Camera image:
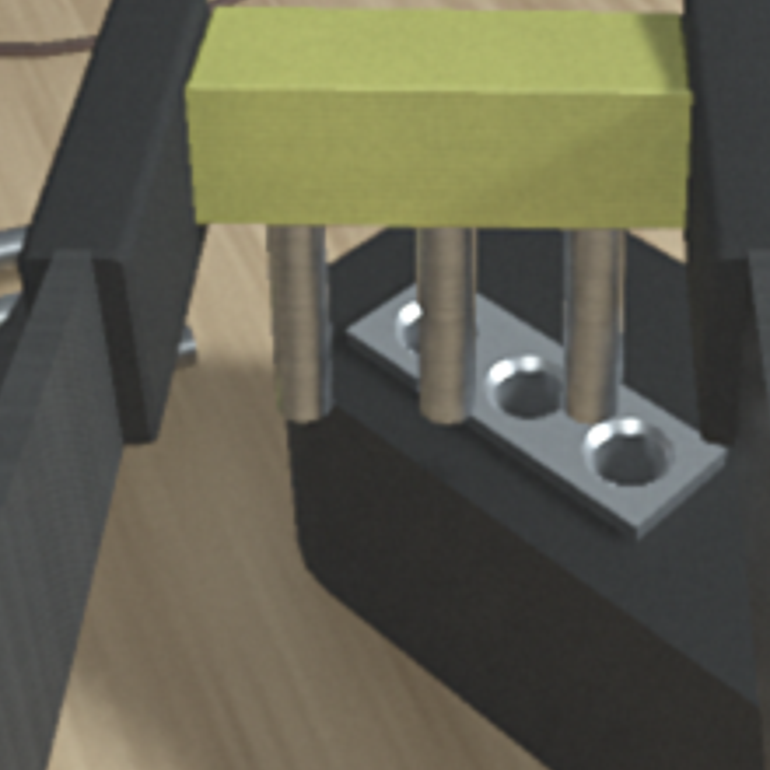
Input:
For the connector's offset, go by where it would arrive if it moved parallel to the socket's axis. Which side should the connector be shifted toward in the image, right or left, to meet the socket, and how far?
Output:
Right, 7 mm
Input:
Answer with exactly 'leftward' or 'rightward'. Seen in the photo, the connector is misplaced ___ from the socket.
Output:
leftward
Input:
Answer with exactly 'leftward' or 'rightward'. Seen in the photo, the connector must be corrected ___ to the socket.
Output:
rightward
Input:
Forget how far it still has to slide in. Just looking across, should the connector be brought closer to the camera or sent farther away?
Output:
farther away
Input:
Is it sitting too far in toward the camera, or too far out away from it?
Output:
Too far in toward the camera
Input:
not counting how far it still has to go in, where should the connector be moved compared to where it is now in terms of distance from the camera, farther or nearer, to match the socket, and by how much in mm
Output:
farther, 11 mm
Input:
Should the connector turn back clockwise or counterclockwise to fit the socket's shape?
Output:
clockwise
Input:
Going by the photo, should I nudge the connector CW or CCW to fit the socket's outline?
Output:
Nudge it 42° CW.
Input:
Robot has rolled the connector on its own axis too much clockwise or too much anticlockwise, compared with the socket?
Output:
anticlockwise
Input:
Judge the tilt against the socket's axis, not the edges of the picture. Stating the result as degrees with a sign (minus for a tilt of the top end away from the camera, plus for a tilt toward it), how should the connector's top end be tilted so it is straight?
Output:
+6°
